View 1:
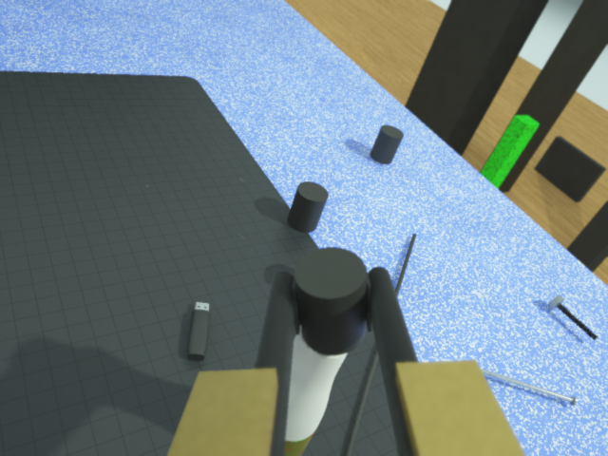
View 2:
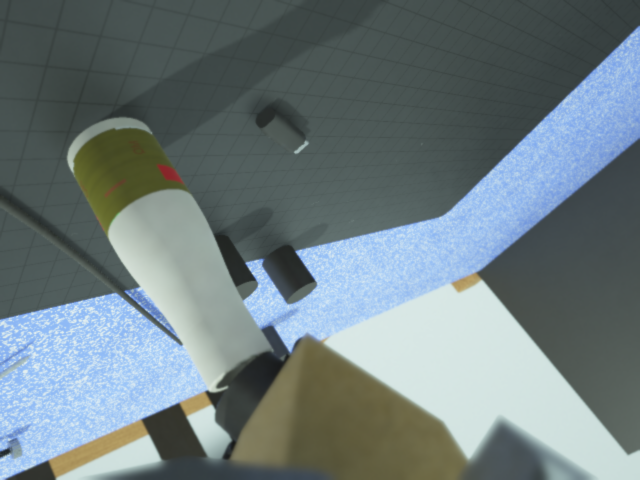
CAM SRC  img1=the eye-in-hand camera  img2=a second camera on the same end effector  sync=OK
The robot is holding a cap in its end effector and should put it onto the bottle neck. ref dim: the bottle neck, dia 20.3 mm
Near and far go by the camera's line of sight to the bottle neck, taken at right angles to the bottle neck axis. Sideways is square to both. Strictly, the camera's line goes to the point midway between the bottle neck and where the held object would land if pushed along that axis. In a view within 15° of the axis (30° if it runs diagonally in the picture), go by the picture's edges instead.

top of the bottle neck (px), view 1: (326, 334)
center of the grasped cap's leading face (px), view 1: (333, 328)
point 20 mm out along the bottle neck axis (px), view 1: (343, 299)
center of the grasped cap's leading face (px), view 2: (245, 387)
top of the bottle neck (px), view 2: (242, 371)
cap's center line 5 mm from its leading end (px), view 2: (258, 398)
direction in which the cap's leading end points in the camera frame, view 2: [-0.78, -0.51, 0.36]
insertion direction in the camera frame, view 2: [-0.55, -0.77, 0.33]
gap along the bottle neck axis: 4.0 mm
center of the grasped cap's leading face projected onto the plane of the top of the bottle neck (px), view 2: (237, 374)
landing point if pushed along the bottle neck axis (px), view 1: (330, 335)
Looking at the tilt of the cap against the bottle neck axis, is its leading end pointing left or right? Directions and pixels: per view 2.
left
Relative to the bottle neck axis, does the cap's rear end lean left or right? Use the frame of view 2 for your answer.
right
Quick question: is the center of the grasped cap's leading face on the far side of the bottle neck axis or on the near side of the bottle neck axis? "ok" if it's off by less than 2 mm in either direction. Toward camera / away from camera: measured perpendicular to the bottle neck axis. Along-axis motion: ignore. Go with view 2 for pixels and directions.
ok
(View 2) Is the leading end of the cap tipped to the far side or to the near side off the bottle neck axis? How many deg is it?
9° to the far side
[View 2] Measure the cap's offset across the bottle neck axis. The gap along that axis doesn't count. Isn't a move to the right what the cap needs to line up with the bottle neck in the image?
Yes
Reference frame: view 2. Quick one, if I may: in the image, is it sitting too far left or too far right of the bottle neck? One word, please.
left
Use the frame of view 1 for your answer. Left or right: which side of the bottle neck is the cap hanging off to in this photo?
right
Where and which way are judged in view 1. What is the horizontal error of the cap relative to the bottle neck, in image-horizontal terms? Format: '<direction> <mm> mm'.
right 1.5 mm
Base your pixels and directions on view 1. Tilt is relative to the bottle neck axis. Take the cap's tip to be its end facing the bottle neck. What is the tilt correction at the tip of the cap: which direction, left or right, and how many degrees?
Left, 18°
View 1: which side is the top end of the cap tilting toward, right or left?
left
